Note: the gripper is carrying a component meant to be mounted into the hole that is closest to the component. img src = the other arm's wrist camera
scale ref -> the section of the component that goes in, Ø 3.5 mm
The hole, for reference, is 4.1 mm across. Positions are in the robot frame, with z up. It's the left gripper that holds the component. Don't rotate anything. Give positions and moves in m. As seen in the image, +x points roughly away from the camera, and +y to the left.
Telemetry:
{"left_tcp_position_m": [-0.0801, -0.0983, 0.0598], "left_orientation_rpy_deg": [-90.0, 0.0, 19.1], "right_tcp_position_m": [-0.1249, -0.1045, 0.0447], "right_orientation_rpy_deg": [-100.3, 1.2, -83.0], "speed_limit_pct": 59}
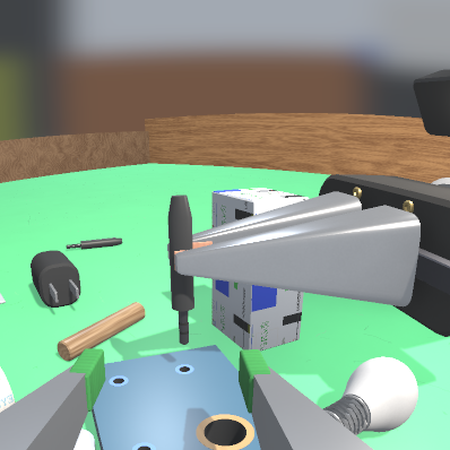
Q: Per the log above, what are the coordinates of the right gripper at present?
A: [-0.1249, -0.1045, 0.0447]

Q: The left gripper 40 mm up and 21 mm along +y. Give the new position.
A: [-0.0801, -0.0773, 0.0998]

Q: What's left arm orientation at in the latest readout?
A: [-90.0, 0.0, 19.1]
